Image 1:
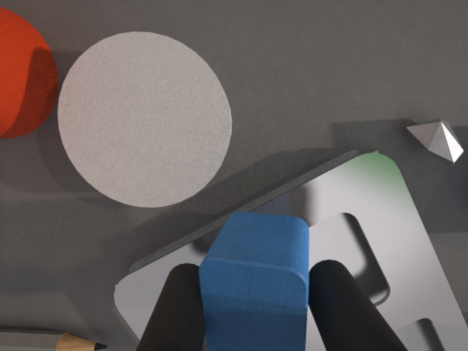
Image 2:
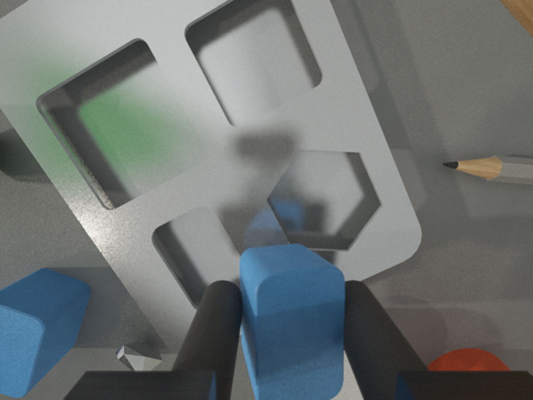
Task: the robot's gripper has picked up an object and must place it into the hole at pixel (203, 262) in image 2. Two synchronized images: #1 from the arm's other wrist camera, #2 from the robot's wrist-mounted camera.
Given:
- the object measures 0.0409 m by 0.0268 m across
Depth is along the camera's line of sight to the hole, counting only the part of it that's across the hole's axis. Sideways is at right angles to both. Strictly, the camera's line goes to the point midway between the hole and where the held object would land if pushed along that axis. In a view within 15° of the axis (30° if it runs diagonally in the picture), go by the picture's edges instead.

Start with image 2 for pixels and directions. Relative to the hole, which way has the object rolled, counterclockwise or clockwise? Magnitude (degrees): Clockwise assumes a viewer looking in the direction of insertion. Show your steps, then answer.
Across its leading end, its midline runs from [241, 302] to [306, 293]
Matched to the hole, that would run from [245, 317] to [302, 279]
So it's rolled about 27° clockwise
So: 27 deg clockwise
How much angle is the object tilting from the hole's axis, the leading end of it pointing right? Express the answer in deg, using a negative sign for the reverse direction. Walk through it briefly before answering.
Leading end at [275, 297]
20 mm back along its center line: [294, 328]
If it were straight, that would be at [277, 337]
The difference has a component of 15.0 px right
At about 3.28 px/mm, that's 15.0 / 3.28 = 4.6 mm
Its tail end leans asin(4.6 / 20) = 13° that way, so its leading end points left
So: -13
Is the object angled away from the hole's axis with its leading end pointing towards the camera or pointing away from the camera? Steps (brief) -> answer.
Leading end at [275, 297]
20 mm back along its center line: [294, 328]
If it were straight, that would be at [277, 337]
The difference has a component of 9.9 px towards the camera
At about 2.91 px/mm, that's 9.9 / 2.91 = 3.4 mm
Its tail end leans asin(3.4 / 20) = 10° that way, so its leading end points away from the camera
So: Away
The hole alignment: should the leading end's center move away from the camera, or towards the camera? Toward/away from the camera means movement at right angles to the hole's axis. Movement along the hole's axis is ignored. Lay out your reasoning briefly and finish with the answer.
Image 2: leading end at [275, 297], hole at [203, 262]
Image 1: leading end at [267, 266], hole at [339, 270]
Let g be the gap along the axis, d the offset away from image 2's camera, and s the offset to the right in image 2
s ≈ 30.8 mm
In image 2 it looks -0.1 mm out along the axis: 0.49 g + 0.84 d - 0.25 s = -0.1
In image 1 it looks -12.4 mm out along the axis: 0.6 g - 0.56 d - 0.58 s = -12.4
Solving: g = 11.4 mm, d = 2.4 mm
So: Towards
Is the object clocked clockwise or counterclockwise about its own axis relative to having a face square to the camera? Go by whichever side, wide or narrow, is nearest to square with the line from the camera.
Clockwise
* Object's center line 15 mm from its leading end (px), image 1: [259, 298]
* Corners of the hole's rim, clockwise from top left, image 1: [280, 241], [351, 206], [395, 297], [328, 328]
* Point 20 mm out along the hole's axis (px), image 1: [362, 305]
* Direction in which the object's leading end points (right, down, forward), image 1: [0.26, -0.31, 0.91]
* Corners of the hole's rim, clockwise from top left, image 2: [145, 233], [208, 200], [259, 289], [199, 317]
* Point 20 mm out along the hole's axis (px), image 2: [189, 288]
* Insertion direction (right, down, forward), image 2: [0.00, -0.21, 0.98]
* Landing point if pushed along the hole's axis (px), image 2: [274, 281]
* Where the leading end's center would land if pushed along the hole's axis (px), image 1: [263, 250]
